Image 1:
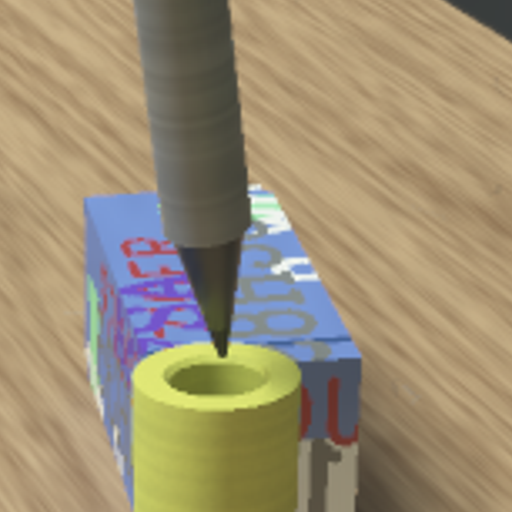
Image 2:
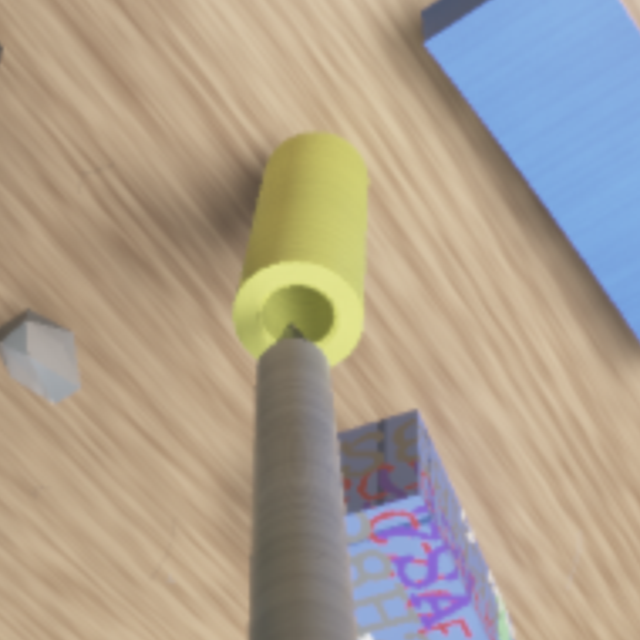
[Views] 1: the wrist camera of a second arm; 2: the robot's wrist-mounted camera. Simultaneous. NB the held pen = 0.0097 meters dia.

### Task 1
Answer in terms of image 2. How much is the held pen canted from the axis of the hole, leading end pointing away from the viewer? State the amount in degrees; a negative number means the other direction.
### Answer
+9
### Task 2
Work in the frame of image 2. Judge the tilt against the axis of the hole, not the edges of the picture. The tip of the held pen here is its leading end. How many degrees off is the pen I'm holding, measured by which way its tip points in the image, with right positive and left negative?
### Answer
-4°
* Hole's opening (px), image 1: (216, 375)
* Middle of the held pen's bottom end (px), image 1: (222, 355)
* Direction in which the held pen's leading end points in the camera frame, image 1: [0.17, 0.75, 0.64]
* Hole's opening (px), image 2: (297, 319)
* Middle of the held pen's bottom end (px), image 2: (291, 326)
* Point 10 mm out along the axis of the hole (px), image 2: (292, 355)
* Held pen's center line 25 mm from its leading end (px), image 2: (294, 401)
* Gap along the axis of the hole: 3 mm
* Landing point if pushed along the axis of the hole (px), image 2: (292, 317)
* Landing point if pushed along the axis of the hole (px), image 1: (222, 377)
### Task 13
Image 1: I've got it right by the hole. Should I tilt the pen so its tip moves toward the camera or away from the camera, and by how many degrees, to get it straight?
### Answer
Tip toward the camera, 8°
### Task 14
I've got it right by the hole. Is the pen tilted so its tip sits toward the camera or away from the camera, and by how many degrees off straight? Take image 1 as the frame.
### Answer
Tip away from the camera, 8°
